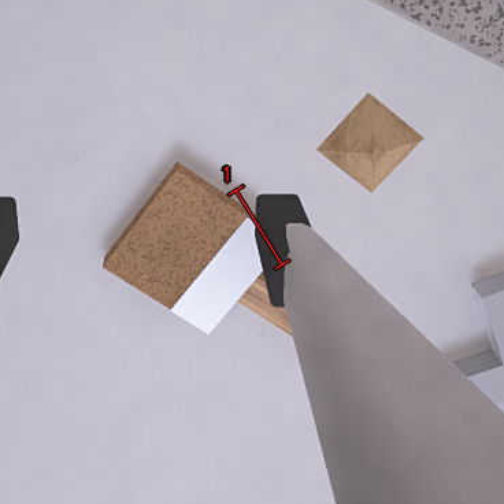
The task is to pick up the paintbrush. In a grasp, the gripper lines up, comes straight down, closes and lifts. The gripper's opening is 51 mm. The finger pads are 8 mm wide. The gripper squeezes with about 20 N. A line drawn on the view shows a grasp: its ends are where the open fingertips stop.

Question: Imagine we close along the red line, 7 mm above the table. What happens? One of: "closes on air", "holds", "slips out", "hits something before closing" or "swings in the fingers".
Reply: slips out
